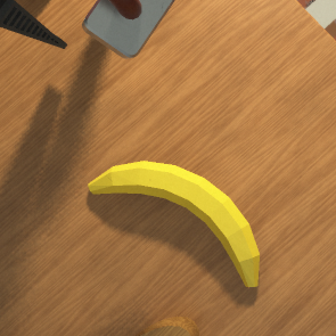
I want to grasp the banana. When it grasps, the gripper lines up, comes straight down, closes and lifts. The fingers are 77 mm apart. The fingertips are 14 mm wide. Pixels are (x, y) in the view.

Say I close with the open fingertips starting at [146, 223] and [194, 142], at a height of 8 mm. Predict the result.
It's held firmly, and lifts cleanly.
